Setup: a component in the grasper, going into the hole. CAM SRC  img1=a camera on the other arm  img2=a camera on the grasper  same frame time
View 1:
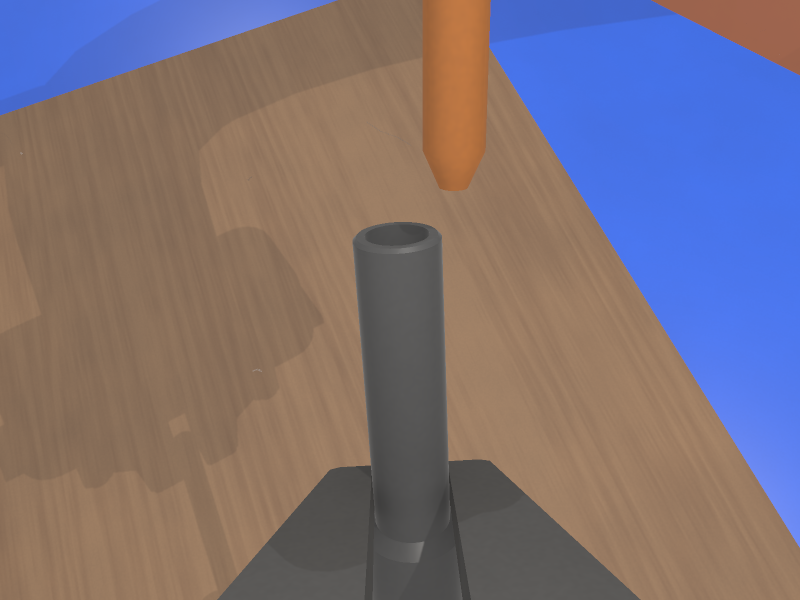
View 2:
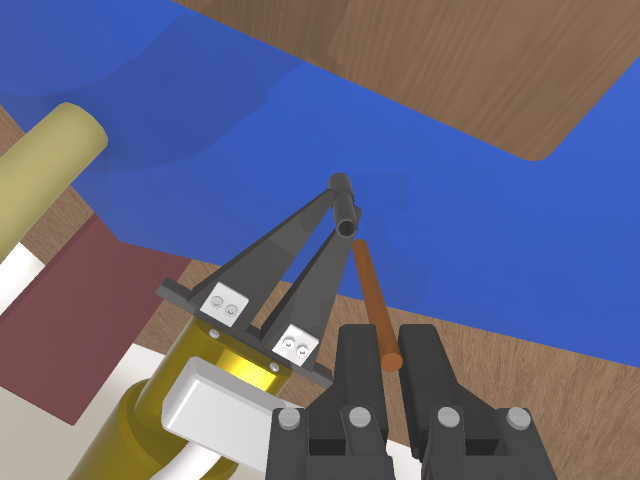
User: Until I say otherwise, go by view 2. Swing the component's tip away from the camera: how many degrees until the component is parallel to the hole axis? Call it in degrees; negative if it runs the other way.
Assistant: 2
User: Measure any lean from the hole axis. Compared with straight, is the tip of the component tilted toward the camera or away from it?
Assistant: The tip is tilted 2° toward the camera.
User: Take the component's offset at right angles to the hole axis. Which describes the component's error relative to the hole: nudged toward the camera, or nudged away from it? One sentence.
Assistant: It's nudged away from the camera.
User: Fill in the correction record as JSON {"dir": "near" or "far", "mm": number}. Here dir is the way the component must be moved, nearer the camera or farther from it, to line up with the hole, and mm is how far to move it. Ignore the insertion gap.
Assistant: {"dir": "near", "mm": 4.7}
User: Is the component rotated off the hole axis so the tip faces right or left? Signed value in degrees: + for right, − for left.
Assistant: -1
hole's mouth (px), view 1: (396,234)
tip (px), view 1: (453,187)
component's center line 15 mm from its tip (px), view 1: (456,25)
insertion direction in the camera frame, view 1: [0.05, 0.91, 0.40]
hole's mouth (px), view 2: (346,228)
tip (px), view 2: (358,241)
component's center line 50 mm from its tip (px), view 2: (376,309)
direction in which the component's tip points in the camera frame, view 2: [-0.04, -0.41, 0.91]
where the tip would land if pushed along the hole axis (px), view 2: (357,237)
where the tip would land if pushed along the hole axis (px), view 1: (454,233)
